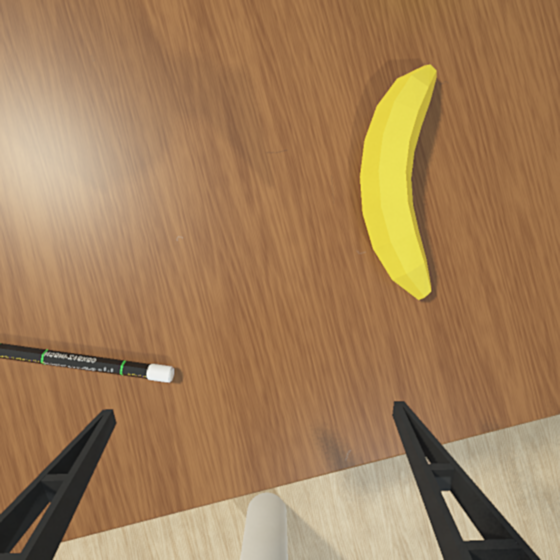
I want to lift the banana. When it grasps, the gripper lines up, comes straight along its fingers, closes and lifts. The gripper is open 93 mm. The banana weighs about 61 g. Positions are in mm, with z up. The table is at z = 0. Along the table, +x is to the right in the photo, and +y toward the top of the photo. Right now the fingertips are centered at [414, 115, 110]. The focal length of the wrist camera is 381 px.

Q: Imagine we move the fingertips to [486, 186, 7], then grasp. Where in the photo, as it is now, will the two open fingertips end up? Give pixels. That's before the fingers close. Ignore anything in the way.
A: [307, 241] and [460, 237]

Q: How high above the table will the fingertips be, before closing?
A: 7 mm

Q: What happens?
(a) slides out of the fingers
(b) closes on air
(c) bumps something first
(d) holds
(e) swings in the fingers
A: d
